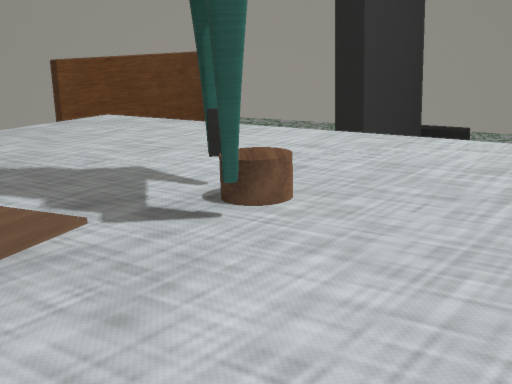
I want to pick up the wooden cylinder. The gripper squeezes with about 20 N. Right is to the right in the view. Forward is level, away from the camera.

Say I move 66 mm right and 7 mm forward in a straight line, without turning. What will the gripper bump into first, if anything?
Nothing
